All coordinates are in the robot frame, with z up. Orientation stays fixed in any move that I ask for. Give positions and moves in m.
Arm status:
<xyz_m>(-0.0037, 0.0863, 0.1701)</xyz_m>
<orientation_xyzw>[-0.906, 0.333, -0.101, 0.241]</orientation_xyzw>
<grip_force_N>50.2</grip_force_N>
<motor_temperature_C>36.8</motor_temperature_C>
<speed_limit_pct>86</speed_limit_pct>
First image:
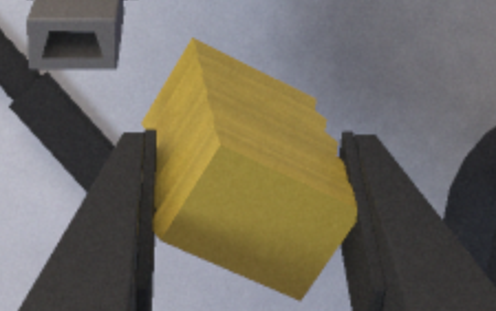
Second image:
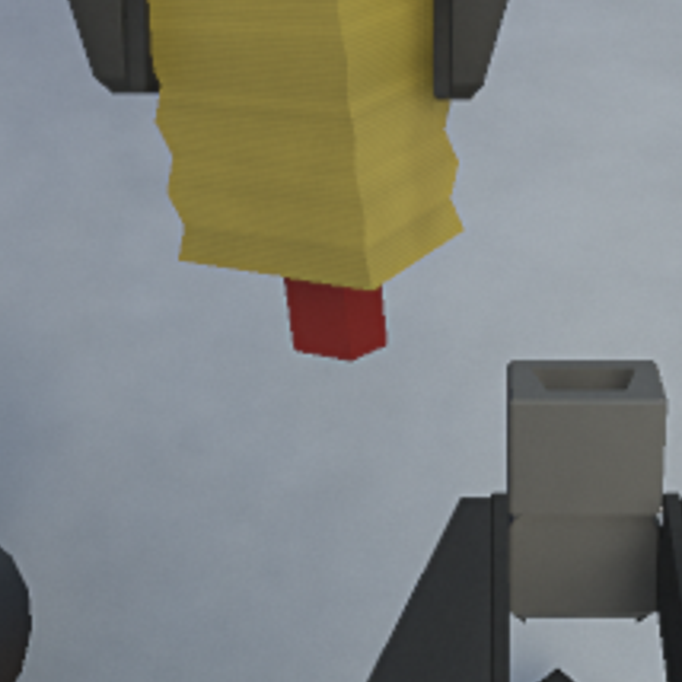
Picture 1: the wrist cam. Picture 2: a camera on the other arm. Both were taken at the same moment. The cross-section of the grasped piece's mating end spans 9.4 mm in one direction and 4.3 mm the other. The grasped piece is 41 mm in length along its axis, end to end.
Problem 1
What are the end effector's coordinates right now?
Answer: (-0.0037, 0.0863, 0.1701)
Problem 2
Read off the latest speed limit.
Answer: 86%
